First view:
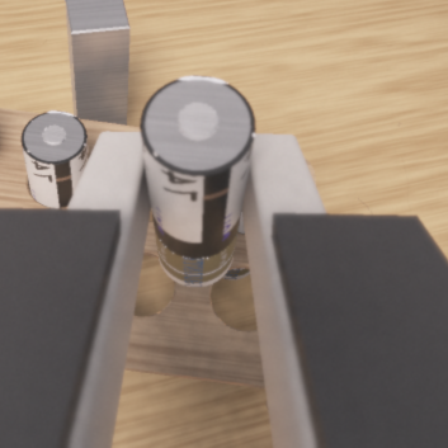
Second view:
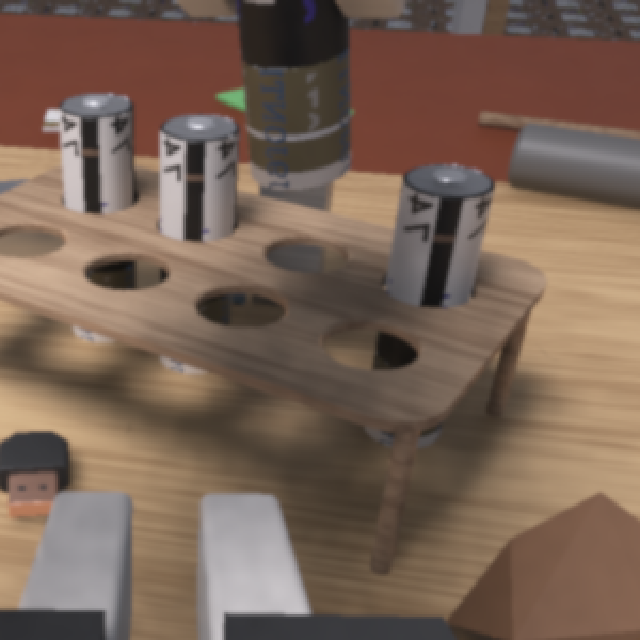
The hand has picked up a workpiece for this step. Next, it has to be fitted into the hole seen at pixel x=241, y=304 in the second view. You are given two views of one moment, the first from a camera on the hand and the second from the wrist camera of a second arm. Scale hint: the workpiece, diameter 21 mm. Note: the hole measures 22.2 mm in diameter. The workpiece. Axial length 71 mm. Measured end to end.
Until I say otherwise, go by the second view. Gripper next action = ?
Swing the workpiece's tail end 8 degrees right and 4 degrees away from the camera, pivoting on its tip. Shift the workpiece 10.9 mm left and 9.6 mm away from the camera. Then push it straight in.
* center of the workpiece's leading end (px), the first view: (195, 249)
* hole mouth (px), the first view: (141, 282)
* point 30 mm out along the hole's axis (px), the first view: (145, 242)
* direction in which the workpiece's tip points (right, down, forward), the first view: [0.01, 0.47, 0.88]
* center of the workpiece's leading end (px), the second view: (300, 169)
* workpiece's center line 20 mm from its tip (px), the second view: (295, 71)
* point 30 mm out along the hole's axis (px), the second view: (248, 183)
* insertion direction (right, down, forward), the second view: [0.01, 0.77, 0.64]
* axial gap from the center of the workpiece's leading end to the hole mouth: 37.1 mm
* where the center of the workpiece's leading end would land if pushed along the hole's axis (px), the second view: (286, 325)
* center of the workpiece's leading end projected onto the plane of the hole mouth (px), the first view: (183, 298)
